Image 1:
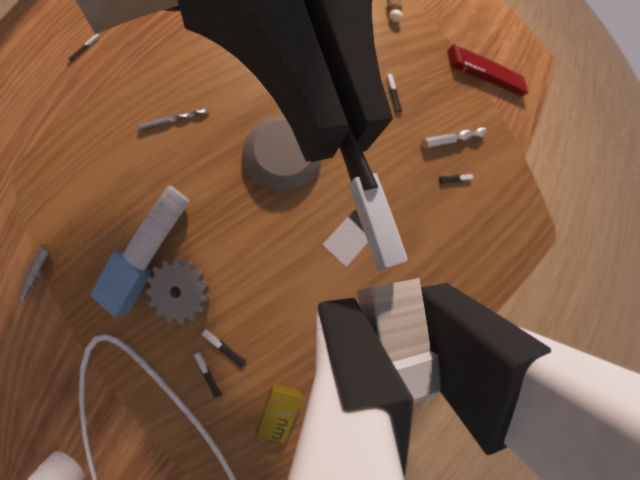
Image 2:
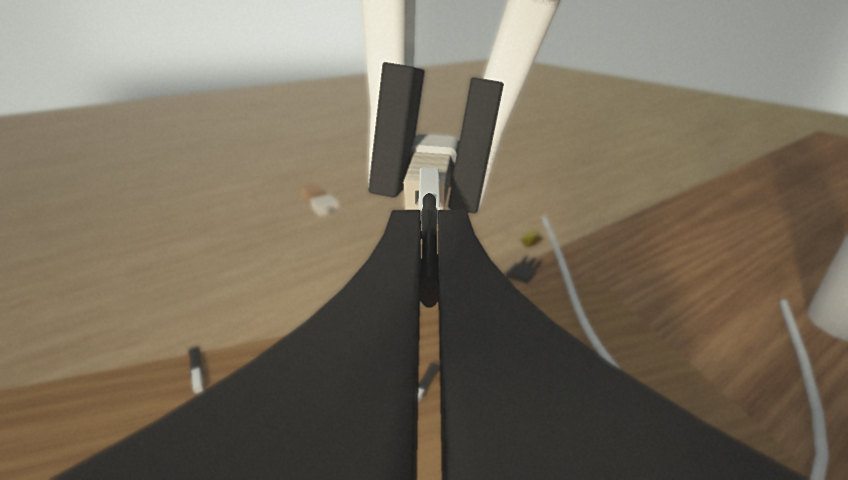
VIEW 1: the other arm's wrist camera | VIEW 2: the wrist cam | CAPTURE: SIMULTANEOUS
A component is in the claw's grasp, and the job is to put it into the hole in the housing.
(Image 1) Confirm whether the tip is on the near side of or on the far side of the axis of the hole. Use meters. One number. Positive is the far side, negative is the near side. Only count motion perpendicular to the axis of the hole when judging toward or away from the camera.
-0.0099
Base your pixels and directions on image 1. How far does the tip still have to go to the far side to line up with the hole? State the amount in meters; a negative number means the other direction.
0.0099
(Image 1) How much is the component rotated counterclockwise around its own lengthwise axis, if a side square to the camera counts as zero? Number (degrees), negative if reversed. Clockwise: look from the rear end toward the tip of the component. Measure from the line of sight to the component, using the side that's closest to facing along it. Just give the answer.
24
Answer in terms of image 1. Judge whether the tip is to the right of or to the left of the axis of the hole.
Right
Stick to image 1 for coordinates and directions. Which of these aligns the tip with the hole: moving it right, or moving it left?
Left
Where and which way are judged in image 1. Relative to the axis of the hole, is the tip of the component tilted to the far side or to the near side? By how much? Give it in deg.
4° to the far side
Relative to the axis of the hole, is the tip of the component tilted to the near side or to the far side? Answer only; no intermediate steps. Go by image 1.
Far side
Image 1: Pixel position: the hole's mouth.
(386, 284)
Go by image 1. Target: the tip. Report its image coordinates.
(392, 266)
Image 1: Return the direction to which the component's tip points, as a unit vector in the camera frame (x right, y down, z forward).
[0.30, 0.94, -0.15]
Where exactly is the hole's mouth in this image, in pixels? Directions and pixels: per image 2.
(424, 198)
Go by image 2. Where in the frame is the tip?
(429, 175)
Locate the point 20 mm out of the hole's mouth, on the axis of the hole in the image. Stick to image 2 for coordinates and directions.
(411, 243)
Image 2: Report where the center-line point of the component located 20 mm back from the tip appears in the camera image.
(429, 220)
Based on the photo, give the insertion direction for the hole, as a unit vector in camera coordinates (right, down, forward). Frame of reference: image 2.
[0.15, -0.65, 0.75]
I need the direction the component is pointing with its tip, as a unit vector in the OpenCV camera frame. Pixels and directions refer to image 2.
[0.00, -0.64, 0.77]
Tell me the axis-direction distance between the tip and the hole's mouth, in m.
0.0032
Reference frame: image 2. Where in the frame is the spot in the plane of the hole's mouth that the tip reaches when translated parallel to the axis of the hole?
(431, 169)
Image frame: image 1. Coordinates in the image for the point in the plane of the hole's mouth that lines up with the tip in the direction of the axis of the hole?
(395, 282)
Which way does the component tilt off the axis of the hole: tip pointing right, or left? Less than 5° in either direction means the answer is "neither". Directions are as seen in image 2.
Left
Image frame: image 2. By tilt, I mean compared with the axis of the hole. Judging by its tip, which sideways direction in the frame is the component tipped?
Left
